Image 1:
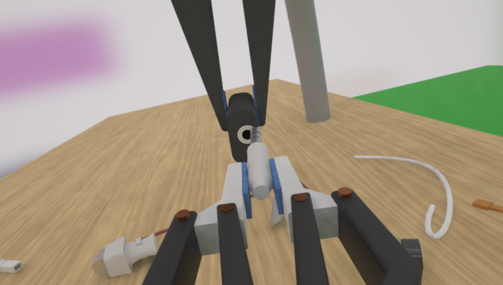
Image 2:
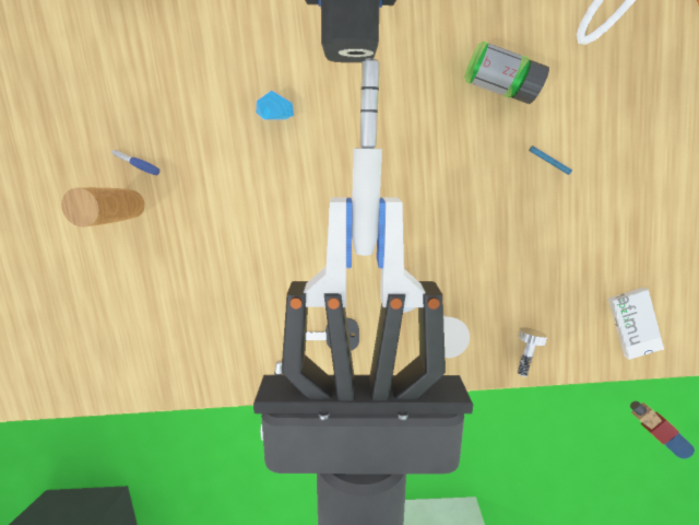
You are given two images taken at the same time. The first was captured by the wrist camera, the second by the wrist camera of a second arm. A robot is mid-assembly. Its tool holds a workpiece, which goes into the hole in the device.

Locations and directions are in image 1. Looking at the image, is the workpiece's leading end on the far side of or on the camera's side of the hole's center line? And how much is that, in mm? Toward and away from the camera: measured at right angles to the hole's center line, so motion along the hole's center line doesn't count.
camera's side, 2.6 mm
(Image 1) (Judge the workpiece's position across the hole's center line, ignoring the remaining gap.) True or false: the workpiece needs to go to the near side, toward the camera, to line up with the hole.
False
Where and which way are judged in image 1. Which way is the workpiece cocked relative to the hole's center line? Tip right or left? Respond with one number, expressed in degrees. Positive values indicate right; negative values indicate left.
1
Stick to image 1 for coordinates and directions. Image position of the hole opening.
(247, 134)
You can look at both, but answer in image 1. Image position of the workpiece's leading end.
(255, 131)
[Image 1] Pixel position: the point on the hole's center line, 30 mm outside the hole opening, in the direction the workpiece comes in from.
(248, 154)
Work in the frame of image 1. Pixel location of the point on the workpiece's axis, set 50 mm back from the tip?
(259, 169)
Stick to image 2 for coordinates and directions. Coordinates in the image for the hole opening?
(356, 52)
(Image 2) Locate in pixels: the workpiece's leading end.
(370, 59)
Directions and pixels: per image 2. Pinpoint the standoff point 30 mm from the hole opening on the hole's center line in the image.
(354, 141)
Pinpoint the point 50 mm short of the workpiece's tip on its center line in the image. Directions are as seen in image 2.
(365, 202)
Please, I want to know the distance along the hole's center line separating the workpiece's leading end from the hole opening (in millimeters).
2.4 mm
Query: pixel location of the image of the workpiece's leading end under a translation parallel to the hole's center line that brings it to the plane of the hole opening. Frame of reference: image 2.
(371, 51)
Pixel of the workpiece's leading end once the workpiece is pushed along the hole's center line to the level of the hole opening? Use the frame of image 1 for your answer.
(255, 129)
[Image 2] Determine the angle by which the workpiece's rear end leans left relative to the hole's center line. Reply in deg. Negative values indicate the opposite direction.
1
